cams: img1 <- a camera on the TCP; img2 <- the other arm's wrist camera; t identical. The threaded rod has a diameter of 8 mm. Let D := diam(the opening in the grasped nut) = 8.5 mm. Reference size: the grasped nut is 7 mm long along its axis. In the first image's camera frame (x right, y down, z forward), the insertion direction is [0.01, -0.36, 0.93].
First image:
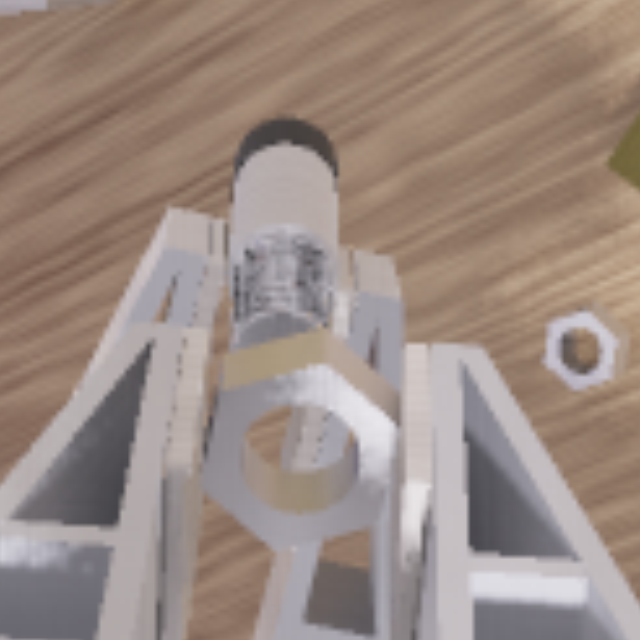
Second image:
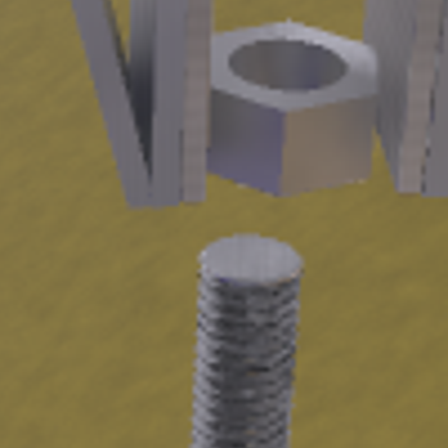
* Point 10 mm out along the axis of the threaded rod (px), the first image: (280, 406)
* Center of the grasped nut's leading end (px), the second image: (281, 151)
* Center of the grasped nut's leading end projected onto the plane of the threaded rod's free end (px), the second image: (273, 263)
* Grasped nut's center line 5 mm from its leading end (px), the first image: (300, 448)
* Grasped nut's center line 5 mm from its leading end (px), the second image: (286, 88)
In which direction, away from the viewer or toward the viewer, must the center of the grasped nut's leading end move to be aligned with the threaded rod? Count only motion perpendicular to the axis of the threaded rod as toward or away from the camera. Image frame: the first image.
Toward
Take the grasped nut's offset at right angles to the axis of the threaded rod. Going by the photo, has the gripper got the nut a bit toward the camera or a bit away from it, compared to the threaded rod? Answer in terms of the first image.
A bit away from the camera, 1.2 mm.
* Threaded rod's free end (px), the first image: (281, 358)
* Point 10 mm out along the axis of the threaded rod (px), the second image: (258, 132)
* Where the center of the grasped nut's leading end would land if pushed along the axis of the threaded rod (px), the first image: (301, 374)
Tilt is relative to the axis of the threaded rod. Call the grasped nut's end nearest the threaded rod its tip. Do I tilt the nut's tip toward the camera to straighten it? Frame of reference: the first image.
No.
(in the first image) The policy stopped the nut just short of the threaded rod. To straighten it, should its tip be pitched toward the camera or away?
Its tip should be pitched away from the camera.
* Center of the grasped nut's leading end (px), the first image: (300, 418)
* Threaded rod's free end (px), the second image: (251, 256)
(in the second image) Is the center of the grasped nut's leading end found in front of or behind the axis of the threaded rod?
In front
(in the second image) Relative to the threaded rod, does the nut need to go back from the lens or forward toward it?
Back from the lens, 0.9 mm.
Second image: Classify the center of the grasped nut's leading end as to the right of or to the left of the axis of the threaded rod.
Right
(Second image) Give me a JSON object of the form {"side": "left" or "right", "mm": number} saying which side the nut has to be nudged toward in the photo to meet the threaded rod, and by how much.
{"side": "left", "mm": 1.7}
